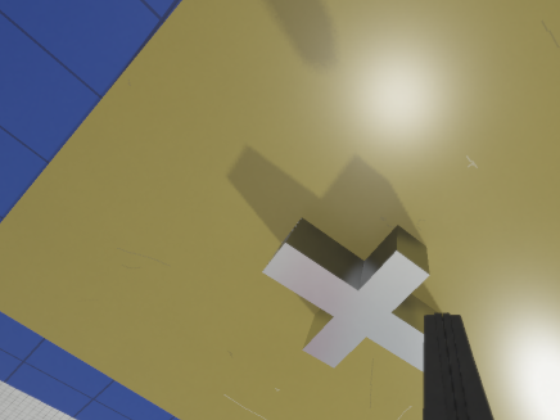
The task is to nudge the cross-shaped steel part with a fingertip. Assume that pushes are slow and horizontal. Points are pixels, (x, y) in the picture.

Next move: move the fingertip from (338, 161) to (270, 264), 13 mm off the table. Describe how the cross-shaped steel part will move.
It slides, and turns counterclockwise by about 25° (seen from above).
